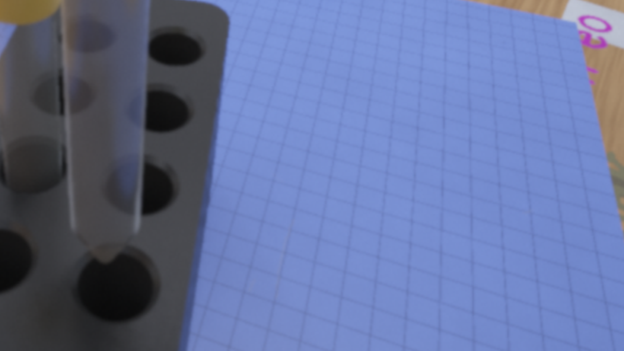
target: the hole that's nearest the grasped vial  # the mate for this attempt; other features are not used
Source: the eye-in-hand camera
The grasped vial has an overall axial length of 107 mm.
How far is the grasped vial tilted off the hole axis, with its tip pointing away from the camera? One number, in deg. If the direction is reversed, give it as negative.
3.0
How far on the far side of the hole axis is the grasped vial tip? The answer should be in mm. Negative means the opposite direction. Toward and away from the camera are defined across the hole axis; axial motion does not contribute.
3
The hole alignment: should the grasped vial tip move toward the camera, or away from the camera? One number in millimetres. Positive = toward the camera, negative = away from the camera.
3
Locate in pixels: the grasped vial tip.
(105, 255)
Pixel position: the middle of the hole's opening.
(115, 281)
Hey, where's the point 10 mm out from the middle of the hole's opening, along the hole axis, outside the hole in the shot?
(115, 249)
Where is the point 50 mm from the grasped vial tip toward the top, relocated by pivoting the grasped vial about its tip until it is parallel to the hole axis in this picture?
(105, 58)
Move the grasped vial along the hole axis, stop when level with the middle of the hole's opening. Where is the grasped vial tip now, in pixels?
(105, 266)
